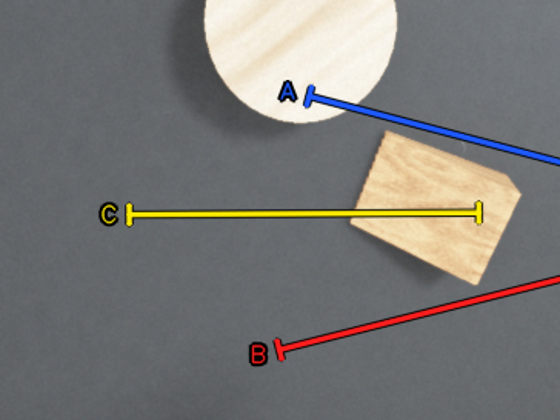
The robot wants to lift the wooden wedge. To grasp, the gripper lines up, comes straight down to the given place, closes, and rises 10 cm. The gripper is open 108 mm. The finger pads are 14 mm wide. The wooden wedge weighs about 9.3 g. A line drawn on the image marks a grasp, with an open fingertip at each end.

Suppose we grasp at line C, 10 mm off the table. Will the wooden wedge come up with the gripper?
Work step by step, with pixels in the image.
Open fingertips: [129, 214] and [478, 212]
Way in: a finger hits the wooden wedge at [501, 218].
Answer: No.
